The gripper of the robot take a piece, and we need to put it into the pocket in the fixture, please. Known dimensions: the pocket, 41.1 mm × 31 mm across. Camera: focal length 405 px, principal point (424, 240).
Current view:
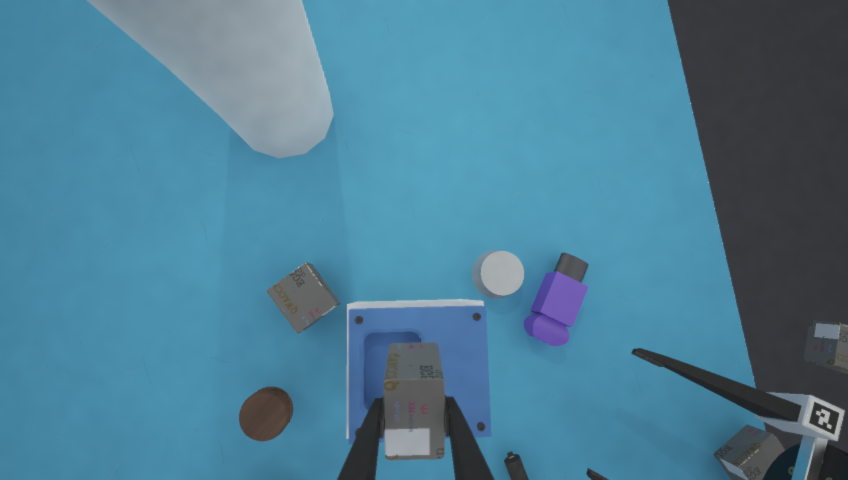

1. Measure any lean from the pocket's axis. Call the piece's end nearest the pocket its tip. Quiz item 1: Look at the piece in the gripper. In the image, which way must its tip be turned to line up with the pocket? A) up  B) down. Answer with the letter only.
B
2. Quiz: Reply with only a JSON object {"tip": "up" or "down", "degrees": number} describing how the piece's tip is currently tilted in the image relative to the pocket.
{"tip": "up", "degrees": 15}
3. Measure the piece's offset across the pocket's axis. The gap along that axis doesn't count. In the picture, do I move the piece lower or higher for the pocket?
Move it lower in the picture.
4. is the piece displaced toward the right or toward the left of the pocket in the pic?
toward the right
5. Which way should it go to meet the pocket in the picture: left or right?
Left
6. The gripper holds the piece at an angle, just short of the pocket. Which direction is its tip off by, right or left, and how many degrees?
Right, 3 degrees
